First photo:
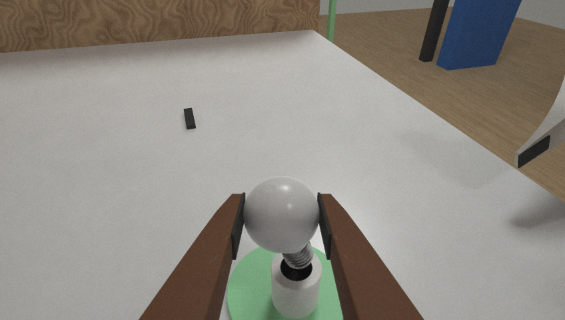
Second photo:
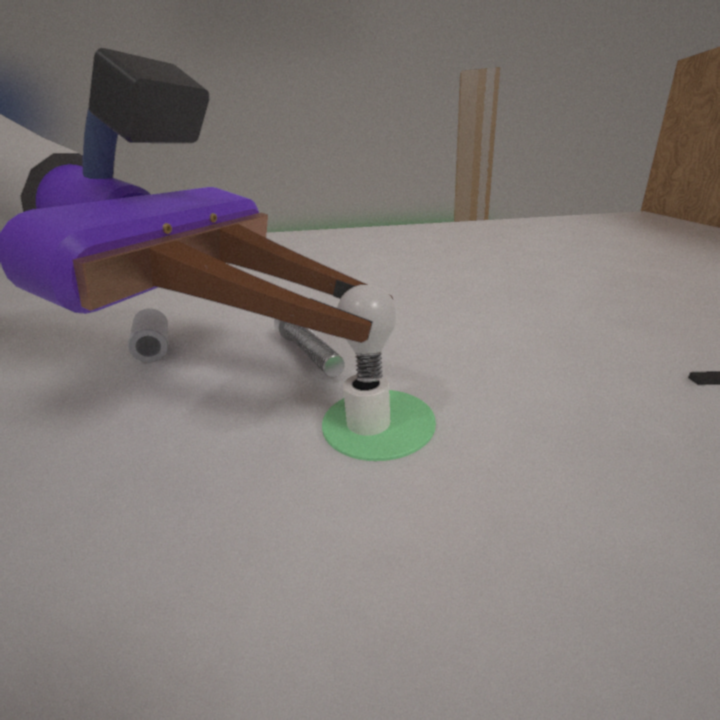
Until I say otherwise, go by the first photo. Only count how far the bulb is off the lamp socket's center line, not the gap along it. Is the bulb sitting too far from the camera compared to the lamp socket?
Yes
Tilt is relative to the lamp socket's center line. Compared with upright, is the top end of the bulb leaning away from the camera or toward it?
toward
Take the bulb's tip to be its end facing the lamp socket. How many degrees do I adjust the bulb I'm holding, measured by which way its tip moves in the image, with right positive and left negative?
-14.7°
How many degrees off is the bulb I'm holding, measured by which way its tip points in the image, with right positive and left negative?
14.7°
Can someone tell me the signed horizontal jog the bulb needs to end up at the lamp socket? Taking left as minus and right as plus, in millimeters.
-1 mm
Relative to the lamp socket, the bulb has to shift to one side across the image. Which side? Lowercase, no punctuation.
left
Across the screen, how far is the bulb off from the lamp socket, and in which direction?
1 mm to the right
